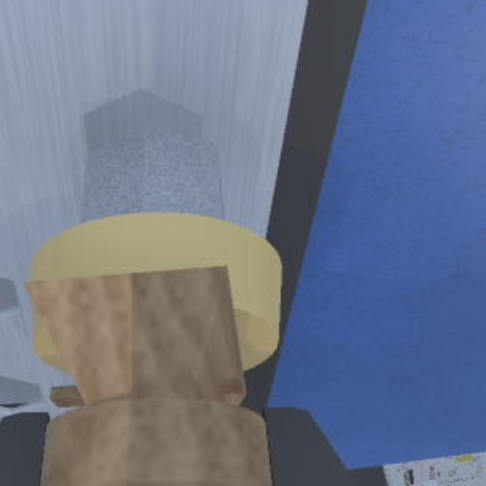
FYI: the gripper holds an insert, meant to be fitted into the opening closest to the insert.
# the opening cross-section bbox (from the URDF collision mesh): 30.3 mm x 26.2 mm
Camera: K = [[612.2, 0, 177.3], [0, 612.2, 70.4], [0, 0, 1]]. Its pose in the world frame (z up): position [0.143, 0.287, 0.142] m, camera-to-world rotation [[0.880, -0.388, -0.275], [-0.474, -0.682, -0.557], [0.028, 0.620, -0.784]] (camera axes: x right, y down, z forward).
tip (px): (156, 167)
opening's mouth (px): (141, 141)
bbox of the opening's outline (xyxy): [83, 96, 198, 182]
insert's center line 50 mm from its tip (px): (156, 446)
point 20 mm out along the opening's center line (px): (139, 209)
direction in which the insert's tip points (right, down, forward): [-0.02, -0.73, 0.68]
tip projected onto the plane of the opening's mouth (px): (156, 114)
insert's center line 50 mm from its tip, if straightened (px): (156, 429)

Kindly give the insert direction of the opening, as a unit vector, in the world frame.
[0.00, 0.00, -1.00]

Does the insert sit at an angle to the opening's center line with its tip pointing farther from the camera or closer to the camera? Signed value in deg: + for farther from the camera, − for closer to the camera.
-8.9

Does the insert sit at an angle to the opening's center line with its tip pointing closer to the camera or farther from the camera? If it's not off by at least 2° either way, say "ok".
closer

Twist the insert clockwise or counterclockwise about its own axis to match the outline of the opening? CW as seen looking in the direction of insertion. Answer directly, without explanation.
clockwise

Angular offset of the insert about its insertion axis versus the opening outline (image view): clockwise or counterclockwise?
counterclockwise

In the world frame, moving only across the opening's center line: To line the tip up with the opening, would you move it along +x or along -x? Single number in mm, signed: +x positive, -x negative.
-7.3

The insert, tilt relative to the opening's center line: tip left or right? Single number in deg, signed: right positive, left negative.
-0.1

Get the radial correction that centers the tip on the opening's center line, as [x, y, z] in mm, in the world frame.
[-7.3, -5.7, 0.0]

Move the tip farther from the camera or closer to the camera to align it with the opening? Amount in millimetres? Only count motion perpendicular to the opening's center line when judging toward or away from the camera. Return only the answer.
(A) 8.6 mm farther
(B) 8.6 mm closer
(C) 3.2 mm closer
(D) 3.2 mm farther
A
